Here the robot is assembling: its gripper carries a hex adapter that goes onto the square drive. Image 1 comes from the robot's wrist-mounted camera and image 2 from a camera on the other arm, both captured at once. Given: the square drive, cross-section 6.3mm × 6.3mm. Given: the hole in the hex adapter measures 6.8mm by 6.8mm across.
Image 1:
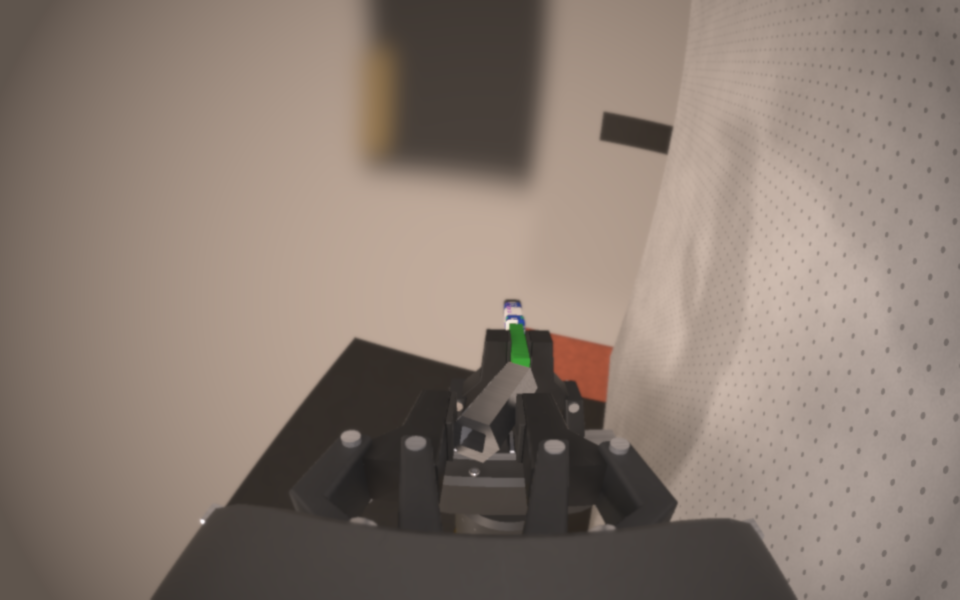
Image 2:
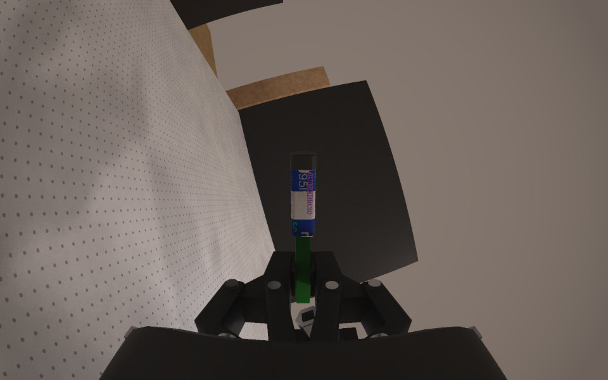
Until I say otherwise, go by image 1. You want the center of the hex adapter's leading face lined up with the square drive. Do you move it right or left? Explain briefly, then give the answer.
Leading end at [516, 381], square drive at [521, 366]
Gap along the axis ≈ 13.5 mm
Pushed straight on, it lands at [514, 363]
Its miss has a component of 6.1 px left
Scale that way ≈ 2.69 px/mm
Offset = 6.1 / 2.69 = 2.3 mm
Final answer: right
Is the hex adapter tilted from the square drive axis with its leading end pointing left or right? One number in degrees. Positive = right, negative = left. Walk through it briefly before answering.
Leading end at [516, 381]
30 mm back along its center line: [482, 427]
If it were straight, that would be at [522, 435]
The difference has a component of 39.3 px left
At about 3.67 px/mm, that's 39.3 / 3.67 = 10.7 mm
Its back end leans asin(10.7 / 30) = 21° that way, so its leading end points right
Final answer: 21
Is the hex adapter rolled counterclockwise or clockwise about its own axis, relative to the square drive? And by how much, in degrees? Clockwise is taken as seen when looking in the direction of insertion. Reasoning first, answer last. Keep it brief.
Across its leading end, its midline runs from [497, 375] to [536, 386]
Matched to the square drive, that would run from [497, 377] to [536, 385]
So it's rolled about 6° clockwise
Final answer: clockwise, 6°
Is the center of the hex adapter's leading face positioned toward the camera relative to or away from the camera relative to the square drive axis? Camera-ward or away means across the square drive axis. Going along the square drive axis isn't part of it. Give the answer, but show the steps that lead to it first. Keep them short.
Image 1: leading end at [516, 381], square drive at [521, 366]
Image 2: leading end at [307, 315], square drive at [303, 298]
Let g be the gap along the axis, d the offset away from image 1's camera, and s the offset to the right in image 1
s ≈ -2.3 mm
In image 1 it looks 4.9 mm out along the axis: 0.47 g + 0.88 d + 0.01 s = 4.9
In image 2 it looks 9.2 mm out along the axis: 0.74 g + 0.66 d - 0.12 s = 9.2
Solving: g = 13.5 mm, d = -1.6 mm
Final answer: toward
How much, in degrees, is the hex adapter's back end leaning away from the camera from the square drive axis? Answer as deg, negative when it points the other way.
-5
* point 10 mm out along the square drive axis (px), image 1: [523, 379]
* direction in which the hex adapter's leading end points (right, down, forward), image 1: [0.39, -0.25, 0.89]
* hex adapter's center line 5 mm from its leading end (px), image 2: [311, 321]
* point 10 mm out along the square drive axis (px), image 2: [303, 312]
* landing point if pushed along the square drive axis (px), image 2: [308, 297]
